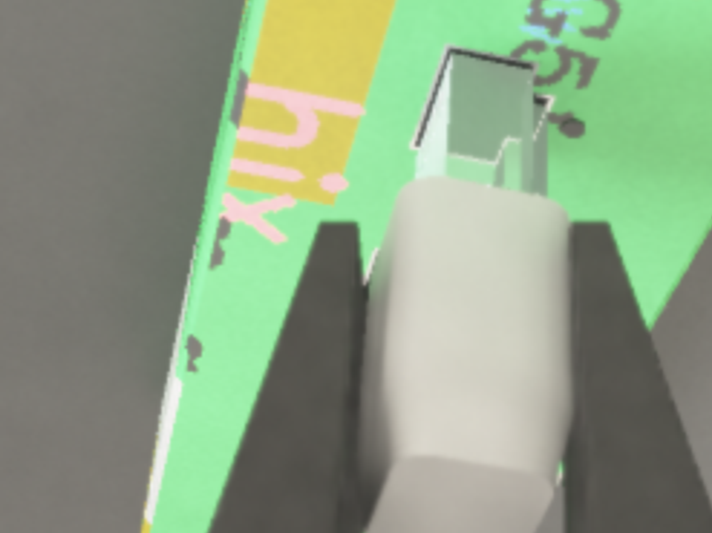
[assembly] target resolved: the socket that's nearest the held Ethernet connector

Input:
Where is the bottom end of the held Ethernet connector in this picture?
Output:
(473, 113)

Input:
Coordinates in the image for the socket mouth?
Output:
(472, 106)

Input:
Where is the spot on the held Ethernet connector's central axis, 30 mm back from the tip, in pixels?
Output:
(462, 407)

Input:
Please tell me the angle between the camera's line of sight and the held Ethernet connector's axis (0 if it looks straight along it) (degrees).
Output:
42°

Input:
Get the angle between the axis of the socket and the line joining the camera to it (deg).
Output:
47°

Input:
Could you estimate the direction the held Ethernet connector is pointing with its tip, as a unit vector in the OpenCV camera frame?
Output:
[0.03, -0.75, 0.66]

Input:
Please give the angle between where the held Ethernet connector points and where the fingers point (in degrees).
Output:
10°

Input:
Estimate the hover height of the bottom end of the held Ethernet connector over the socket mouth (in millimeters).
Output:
1 mm

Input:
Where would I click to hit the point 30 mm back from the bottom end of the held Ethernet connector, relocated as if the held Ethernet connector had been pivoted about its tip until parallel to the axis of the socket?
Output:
(461, 428)

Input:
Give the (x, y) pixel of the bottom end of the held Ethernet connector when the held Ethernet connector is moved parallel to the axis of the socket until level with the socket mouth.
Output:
(473, 107)

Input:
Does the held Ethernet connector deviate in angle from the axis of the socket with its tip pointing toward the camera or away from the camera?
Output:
away
